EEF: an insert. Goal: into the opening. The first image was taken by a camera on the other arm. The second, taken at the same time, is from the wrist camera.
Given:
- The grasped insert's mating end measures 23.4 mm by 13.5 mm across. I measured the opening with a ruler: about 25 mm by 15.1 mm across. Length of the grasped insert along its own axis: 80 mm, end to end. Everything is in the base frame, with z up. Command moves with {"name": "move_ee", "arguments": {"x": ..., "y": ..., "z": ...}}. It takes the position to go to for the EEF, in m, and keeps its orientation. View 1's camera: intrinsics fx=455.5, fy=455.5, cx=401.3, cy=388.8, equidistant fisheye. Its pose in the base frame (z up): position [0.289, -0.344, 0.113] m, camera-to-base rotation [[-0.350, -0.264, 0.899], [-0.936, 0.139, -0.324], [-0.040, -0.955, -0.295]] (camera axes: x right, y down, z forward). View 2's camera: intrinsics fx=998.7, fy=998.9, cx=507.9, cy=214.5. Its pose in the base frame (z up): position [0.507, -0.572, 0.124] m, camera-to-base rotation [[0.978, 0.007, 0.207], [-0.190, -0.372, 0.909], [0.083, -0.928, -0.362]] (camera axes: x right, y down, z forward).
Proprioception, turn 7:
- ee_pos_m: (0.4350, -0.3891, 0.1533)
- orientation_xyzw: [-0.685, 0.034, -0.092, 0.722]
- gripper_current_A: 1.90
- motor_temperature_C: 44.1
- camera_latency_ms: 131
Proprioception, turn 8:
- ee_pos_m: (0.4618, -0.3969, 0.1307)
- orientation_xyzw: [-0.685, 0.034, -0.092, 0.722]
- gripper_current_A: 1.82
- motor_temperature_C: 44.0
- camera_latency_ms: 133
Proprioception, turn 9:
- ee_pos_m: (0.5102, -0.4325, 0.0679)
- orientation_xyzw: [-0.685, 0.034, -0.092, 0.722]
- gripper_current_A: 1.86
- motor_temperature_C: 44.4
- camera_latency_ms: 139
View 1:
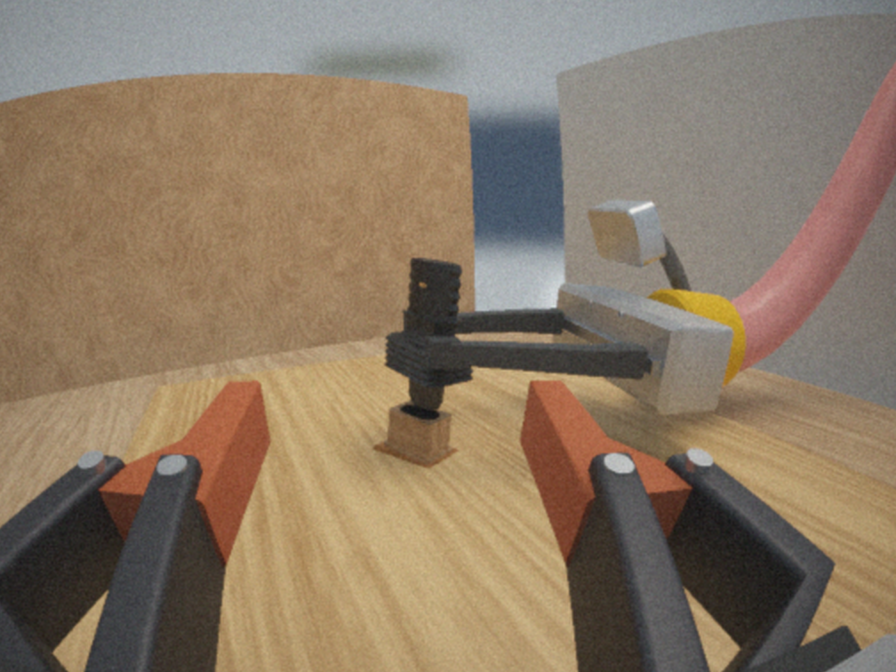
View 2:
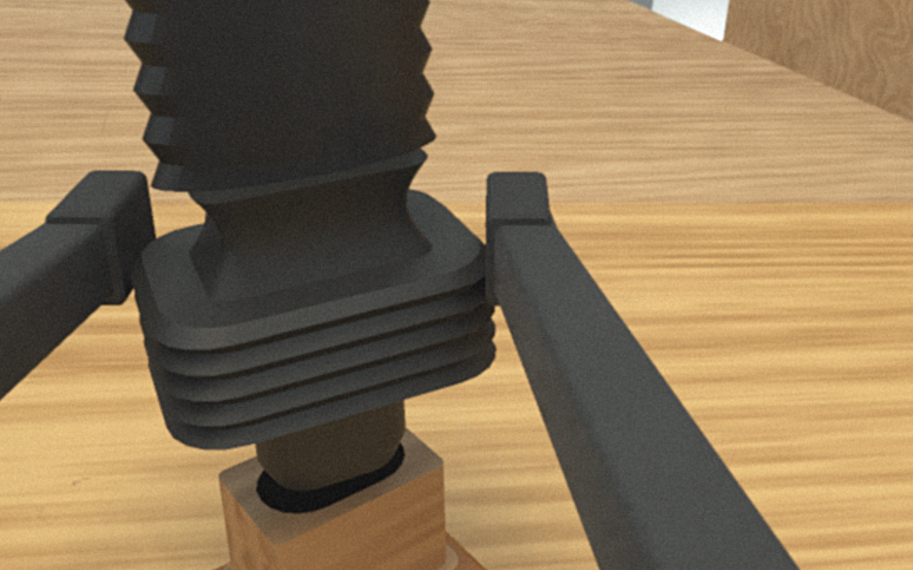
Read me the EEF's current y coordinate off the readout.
-0.4325 m
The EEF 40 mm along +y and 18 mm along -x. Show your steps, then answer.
Now at (0.5102, -0.4325, 0.0679)
Move by (-0.0180, 0.0400, 0.0000)
x: 0.5102 - 0.0180 = 0.4922
y: -0.4325 + 0.0400 = -0.3925
z: 0.0679 + 0.0000 = 0.0679
Final answer: {"name": "move_ee", "arguments": {"x": 0.4922, "y": -0.3925, "z": 0.0679}}
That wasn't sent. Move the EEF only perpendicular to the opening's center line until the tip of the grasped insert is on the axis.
{"name": "move_ee", "arguments": {"x": 0.5096, "y": -0.4293, "z": 0.0680}}
